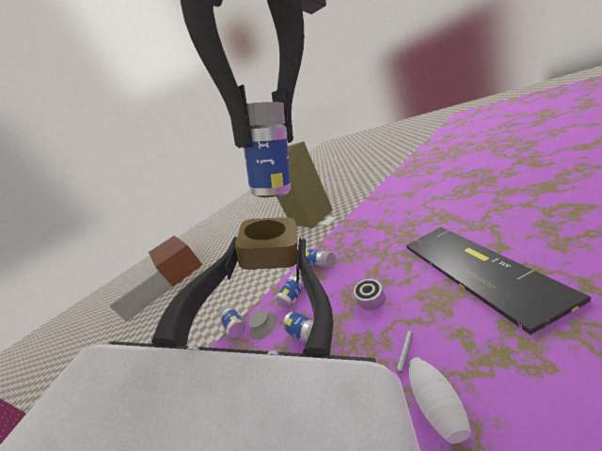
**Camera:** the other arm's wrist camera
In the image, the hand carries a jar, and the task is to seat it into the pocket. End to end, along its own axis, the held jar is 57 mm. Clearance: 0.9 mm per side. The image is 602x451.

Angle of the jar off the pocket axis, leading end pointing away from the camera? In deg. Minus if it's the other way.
-5.4
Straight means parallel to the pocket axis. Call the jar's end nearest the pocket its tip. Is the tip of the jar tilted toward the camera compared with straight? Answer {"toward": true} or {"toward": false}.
{"toward": true}
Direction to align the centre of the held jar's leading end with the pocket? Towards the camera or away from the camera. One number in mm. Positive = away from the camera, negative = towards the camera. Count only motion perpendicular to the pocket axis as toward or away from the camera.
-4.8
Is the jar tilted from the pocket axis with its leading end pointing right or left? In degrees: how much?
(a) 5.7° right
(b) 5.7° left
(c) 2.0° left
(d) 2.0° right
d
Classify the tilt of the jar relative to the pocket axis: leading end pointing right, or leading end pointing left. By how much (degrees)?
2.0° right
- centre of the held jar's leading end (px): (270, 192)
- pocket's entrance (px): (265, 229)
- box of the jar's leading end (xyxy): [253, 188, 288, 197]
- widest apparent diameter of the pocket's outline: 42 px
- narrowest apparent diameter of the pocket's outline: 20 px
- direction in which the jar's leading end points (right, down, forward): [0.06, 0.93, 0.37]
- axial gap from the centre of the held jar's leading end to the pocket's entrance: 27.1 mm
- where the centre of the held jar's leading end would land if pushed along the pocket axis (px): (272, 225)
